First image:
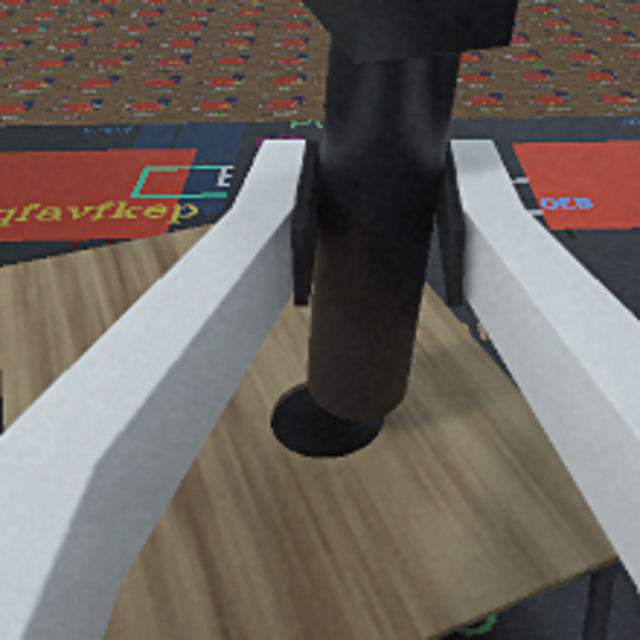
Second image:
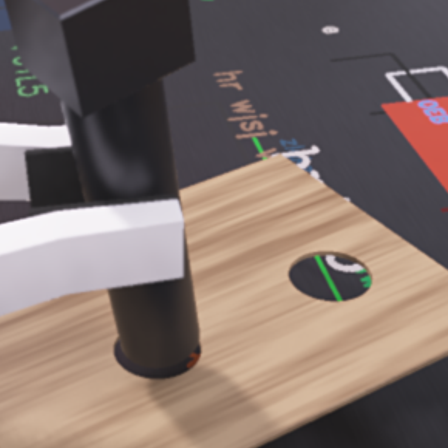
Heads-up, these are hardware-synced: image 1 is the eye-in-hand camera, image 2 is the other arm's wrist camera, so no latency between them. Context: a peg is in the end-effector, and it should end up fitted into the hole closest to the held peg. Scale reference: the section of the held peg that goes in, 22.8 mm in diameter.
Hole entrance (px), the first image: (327, 415)
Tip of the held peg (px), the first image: (357, 379)
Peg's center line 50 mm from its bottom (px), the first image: (377, 201)
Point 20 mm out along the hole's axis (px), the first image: (325, 345)
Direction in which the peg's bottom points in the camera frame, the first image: [-0.09, 0.84, 0.54]
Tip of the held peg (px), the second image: (160, 337)
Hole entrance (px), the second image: (157, 348)
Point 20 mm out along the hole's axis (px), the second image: (157, 296)
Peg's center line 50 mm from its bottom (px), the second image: (133, 201)
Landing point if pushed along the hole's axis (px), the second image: (160, 364)
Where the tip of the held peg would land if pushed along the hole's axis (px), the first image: (357, 416)
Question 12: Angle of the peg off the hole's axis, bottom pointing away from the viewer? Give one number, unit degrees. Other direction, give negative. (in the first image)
9
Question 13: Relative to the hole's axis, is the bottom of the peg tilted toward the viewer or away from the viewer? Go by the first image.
Away
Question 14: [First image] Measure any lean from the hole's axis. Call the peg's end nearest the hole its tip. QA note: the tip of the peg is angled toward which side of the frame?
Left
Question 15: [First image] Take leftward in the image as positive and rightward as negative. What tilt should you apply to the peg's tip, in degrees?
-5°
